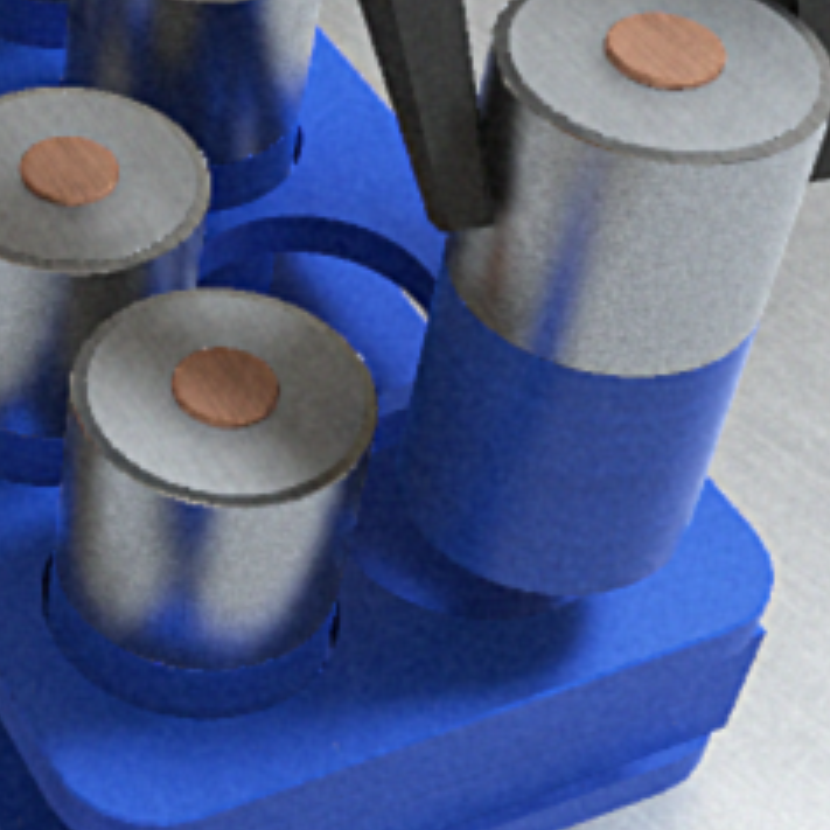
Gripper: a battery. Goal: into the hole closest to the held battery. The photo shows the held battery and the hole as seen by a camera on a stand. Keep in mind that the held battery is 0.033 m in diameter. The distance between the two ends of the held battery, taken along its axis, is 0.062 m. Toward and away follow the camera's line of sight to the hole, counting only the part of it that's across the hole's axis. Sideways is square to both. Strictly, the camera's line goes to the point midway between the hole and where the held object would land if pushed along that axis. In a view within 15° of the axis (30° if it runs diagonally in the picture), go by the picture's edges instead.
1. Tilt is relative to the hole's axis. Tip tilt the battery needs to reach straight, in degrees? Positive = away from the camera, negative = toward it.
+2°
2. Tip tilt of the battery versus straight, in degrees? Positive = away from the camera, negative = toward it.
-2°
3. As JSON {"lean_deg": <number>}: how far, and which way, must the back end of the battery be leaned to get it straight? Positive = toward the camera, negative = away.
{"lean_deg": 2}
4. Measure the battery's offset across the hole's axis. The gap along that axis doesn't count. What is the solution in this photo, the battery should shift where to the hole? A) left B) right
A
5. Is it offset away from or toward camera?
Toward
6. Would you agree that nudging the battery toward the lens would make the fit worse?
Yes
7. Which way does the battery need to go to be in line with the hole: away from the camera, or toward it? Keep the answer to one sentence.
It needs to go away from the camera.
